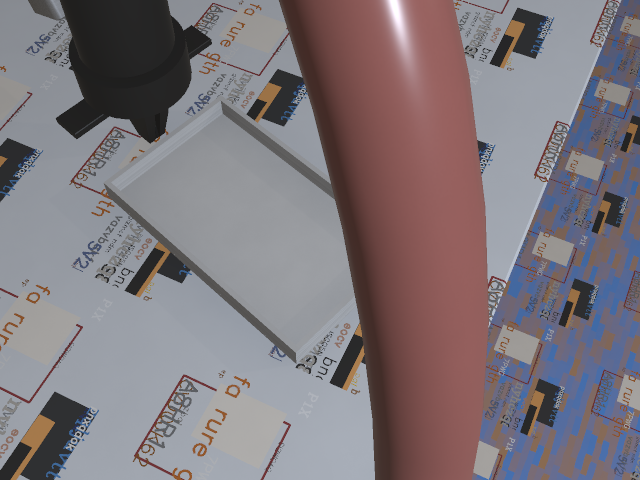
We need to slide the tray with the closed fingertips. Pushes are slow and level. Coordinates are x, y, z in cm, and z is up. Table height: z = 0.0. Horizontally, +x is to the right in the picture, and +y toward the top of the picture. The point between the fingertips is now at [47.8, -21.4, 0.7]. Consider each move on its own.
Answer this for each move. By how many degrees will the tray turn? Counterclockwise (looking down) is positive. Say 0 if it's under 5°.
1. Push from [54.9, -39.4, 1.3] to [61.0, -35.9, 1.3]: 22
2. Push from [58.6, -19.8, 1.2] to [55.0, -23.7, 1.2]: 13
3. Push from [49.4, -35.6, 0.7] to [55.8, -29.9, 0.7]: 0
